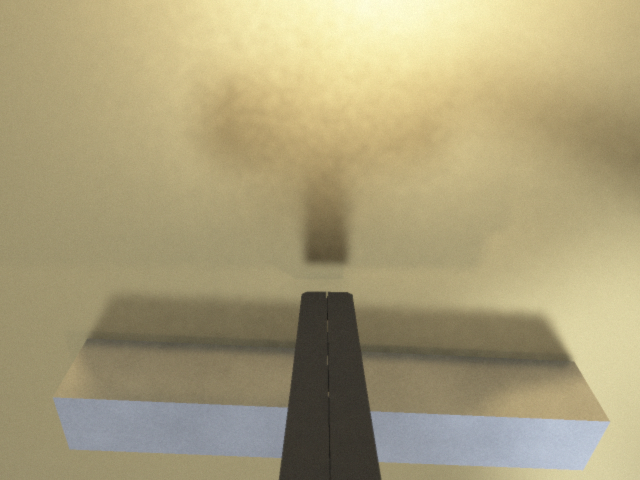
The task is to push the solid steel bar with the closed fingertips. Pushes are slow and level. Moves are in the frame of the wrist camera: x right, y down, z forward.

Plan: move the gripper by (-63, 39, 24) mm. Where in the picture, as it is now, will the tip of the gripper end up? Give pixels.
(130, 410)

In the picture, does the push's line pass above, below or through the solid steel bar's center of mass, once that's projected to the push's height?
Above it

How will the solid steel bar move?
It slides, and turns counterclockwise by about 15° (seen from above).

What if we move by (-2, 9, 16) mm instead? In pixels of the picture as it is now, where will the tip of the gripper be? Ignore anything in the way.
(317, 321)
